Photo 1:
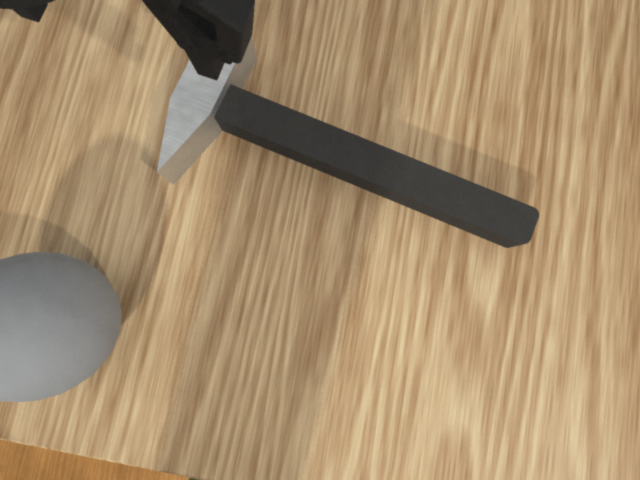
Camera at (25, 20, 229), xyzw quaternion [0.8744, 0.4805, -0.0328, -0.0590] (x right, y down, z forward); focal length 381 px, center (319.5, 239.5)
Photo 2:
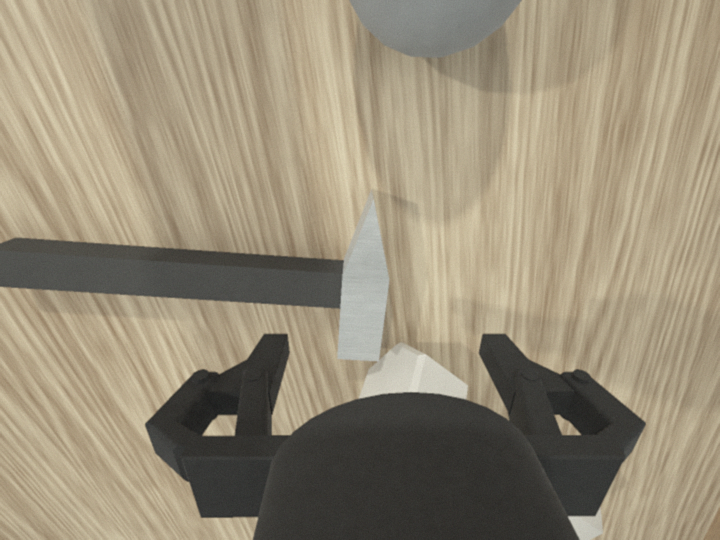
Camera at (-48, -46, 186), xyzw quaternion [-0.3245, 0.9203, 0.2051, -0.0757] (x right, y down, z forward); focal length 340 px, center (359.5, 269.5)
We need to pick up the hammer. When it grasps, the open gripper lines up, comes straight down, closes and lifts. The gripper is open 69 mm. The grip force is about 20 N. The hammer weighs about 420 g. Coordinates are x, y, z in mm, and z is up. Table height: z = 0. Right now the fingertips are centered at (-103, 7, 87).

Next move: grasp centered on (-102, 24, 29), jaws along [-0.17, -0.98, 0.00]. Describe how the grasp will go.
The fingers miss it, and close on air.
